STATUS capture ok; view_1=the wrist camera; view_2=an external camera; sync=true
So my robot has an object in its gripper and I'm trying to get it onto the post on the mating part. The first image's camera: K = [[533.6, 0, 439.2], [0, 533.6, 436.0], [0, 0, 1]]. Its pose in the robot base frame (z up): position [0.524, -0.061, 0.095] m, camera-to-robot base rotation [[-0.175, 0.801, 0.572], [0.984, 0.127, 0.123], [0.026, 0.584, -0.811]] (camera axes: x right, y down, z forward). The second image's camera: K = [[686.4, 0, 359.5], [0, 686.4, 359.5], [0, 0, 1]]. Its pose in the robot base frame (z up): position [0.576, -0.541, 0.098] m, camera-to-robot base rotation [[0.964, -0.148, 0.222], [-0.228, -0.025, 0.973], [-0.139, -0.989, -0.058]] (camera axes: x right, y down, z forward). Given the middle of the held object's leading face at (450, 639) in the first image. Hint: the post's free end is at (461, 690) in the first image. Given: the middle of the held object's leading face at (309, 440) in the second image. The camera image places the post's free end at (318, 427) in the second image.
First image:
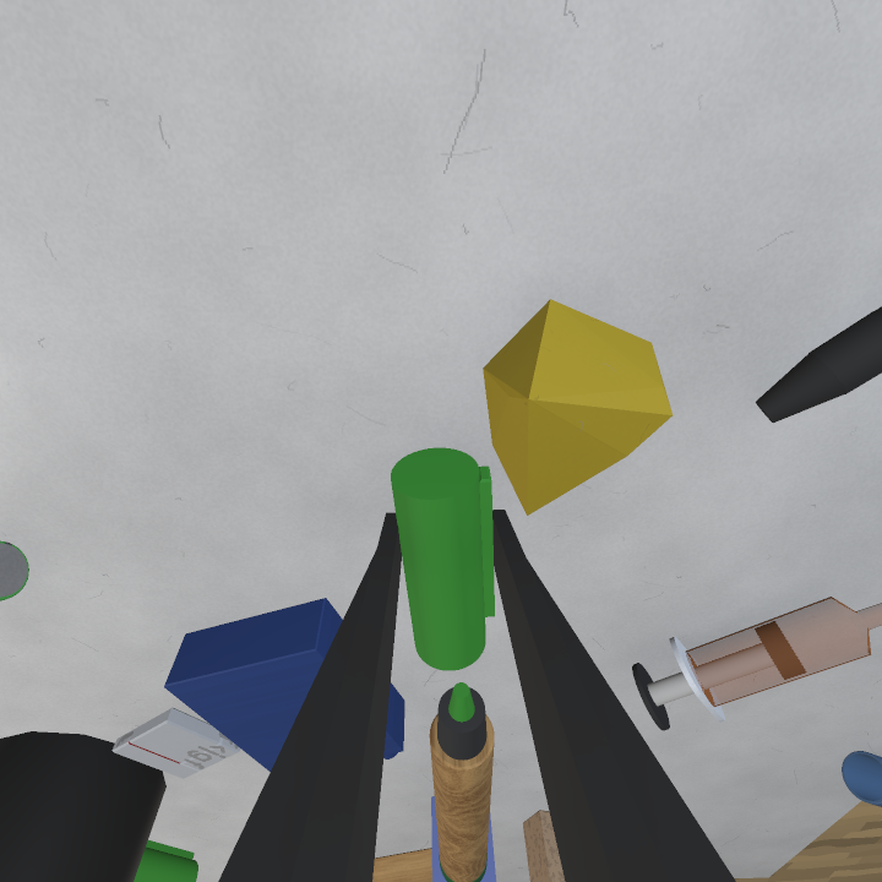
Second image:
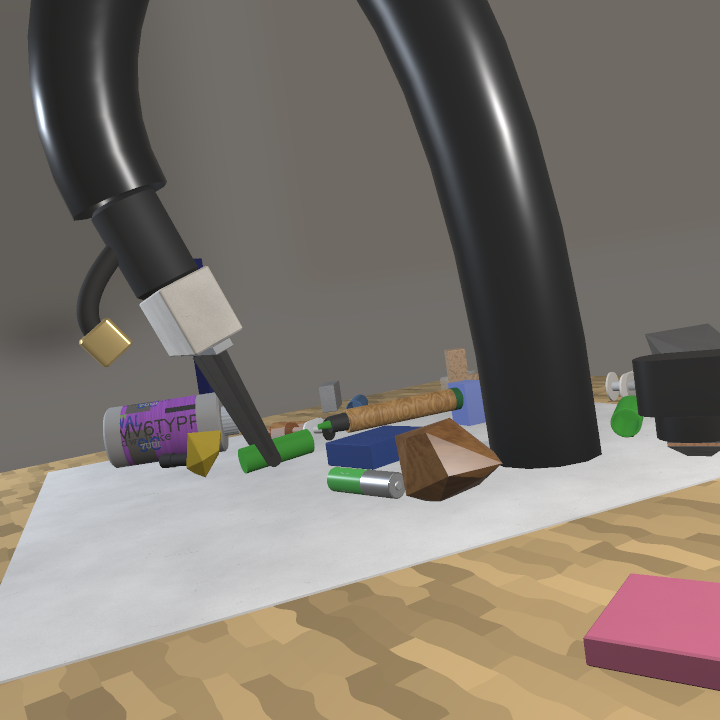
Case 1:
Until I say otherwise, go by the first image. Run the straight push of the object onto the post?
No. Tilt the object's rear end 2° right and 4° toward the camera, pivoting on its leading end. Move the object 3 mm right and 8 mm toward the camera. Then slide it straight on.
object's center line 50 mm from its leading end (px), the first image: (435, 483)
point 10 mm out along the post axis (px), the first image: (461, 668)
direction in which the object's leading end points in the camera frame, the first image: [0.07, 0.85, 0.52]
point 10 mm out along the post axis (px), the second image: (306, 429)
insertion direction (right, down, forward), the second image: [0.90, -0.15, 0.42]
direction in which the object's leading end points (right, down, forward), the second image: [0.87, -0.23, 0.45]
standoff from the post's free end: 9 mm
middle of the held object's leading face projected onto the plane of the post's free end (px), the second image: (321, 438)
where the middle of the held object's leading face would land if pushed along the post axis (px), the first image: (451, 660)
